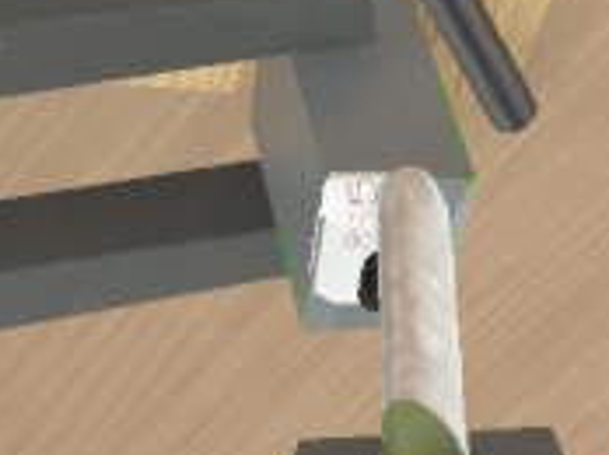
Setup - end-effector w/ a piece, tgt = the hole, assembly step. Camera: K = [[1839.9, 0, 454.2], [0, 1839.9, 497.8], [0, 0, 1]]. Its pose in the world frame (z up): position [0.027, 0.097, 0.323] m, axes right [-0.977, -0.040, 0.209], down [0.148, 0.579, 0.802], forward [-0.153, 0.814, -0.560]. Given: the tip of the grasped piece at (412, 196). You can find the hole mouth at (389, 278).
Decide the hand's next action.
Tilt the piece's tail end 10° right, pivoting on its tip. Twist it 27° clockwise, as seen from its tail end. Move the piece 3.9 mm left and 8.8 mm farther from the camera. Then slide it straight in.

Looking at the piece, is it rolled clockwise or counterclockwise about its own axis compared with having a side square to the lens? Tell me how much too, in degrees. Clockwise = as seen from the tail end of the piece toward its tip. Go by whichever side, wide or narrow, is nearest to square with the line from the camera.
counterclockwise, 16°

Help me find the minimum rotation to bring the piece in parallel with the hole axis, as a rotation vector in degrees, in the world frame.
[2, -10, -1]

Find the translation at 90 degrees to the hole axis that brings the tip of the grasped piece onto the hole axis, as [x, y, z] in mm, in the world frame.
[1.9, 9.4, 0.7]

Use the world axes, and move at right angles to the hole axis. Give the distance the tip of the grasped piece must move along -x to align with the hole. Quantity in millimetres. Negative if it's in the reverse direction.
-1.9

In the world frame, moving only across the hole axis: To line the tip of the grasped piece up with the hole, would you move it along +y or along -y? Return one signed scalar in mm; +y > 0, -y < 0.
+9.4

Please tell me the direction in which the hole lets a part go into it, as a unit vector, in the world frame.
[0.02, 0.07, -1.00]
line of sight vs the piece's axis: 44°
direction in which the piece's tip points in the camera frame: [-0.05, -0.80, 0.60]
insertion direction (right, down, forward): [-0.23, -0.76, 0.61]
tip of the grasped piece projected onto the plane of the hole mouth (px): (411, 191)
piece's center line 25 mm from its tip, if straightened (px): (485, 421)
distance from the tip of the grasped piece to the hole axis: 9.7 mm
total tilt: 10°
